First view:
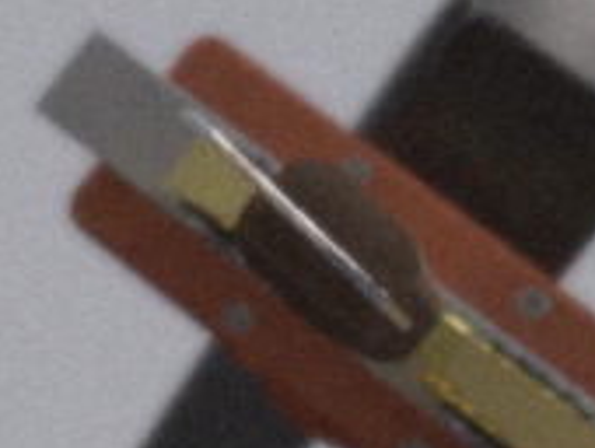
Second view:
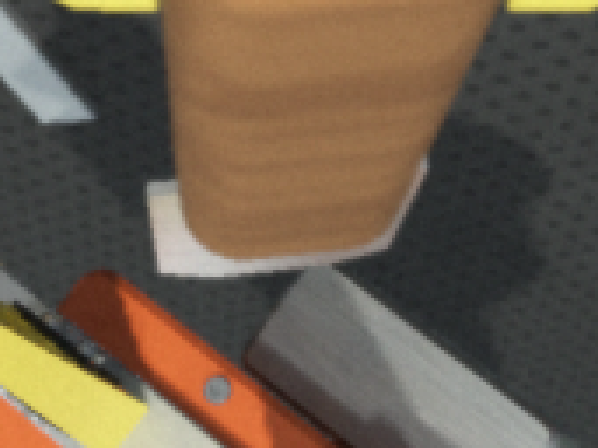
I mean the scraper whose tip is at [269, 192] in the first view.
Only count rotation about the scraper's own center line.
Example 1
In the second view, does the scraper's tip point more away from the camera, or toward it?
away
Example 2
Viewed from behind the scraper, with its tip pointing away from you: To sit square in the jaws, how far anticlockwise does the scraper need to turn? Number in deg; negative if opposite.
-7
